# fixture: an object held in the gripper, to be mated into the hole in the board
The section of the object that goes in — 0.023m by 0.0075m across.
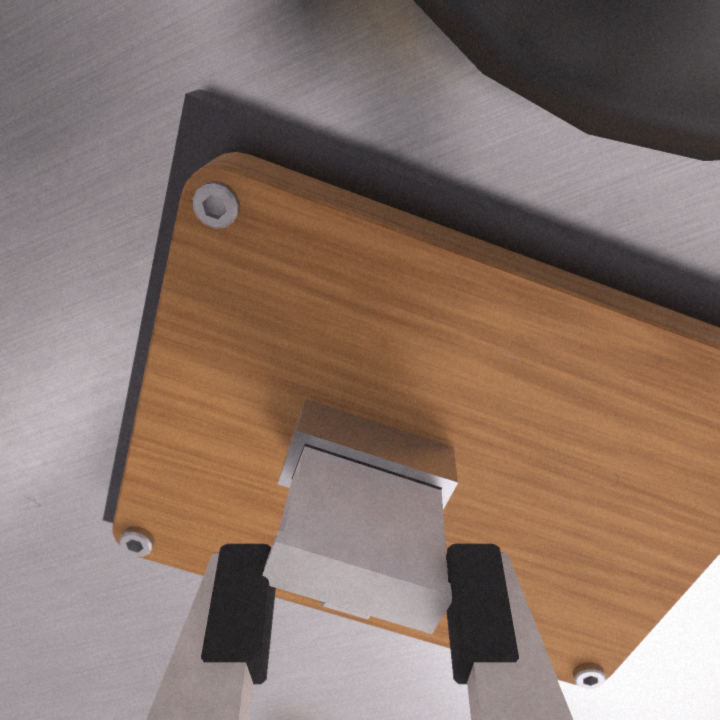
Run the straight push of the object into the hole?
Yes. It's lined up and straight, so slide it straight in.
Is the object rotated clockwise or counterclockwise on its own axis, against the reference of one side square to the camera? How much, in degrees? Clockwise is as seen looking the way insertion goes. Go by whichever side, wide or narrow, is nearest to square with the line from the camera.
Clockwise, 15°
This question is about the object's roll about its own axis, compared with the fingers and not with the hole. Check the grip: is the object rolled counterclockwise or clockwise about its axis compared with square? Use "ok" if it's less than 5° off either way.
Clockwise
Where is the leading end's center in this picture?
[366, 484]
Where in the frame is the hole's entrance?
[366, 483]
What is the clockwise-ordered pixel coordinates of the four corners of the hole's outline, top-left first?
[304, 443], [442, 487], [424, 521], [291, 479]
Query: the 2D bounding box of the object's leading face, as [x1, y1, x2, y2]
[291, 445, 441, 521]
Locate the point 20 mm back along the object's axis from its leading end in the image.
[357, 582]
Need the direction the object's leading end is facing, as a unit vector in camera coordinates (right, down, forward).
[0.07, -0.48, 0.88]
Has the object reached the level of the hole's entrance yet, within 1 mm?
Yes
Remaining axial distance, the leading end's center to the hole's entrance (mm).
0.2 mm
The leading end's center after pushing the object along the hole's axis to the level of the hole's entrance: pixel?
[366, 483]
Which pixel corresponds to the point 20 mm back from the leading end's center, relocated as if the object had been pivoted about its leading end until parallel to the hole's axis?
[357, 582]
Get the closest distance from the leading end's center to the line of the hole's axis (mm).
0.1 mm
